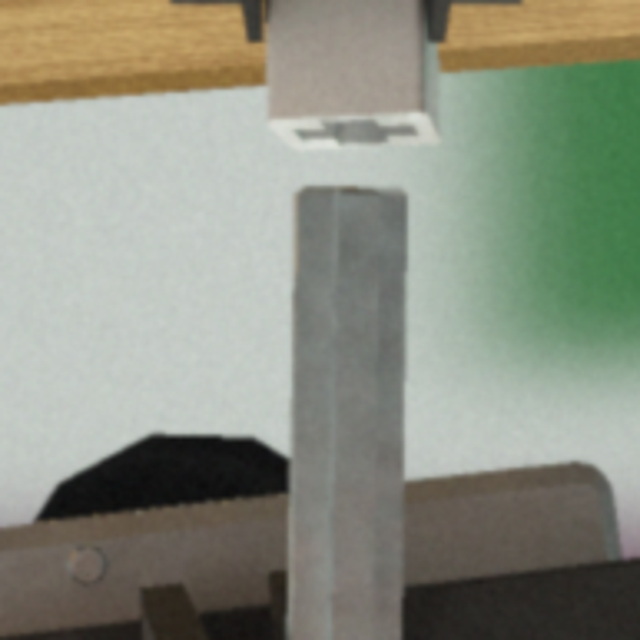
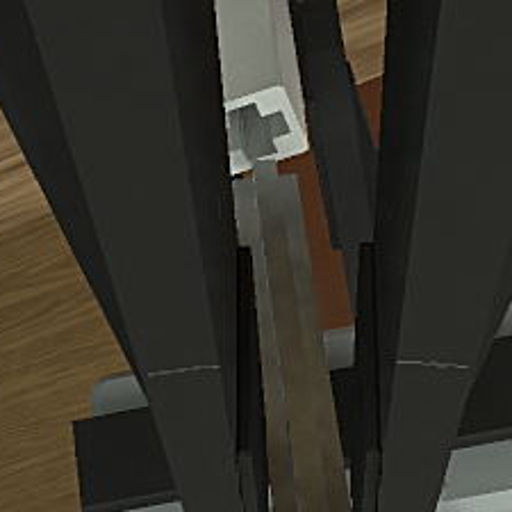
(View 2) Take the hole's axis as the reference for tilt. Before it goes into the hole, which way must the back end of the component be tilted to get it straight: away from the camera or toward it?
The back end must be tilted 10° away from the camera.
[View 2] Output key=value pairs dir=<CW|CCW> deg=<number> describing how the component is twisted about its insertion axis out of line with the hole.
dir=CW deg=17
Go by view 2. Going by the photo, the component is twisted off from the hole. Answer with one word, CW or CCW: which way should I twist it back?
CCW
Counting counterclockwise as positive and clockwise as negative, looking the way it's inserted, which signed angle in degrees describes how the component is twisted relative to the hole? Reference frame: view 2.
-17°
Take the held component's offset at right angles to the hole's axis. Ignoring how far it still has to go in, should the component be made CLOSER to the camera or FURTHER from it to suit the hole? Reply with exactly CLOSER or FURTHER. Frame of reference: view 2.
CLOSER
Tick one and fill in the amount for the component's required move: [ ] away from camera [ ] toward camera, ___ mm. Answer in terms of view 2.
Toward camera, 3.3 mm
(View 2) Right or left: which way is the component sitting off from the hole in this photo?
right
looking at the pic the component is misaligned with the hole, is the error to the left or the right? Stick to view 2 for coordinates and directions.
to the right
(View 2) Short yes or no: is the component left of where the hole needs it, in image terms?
No
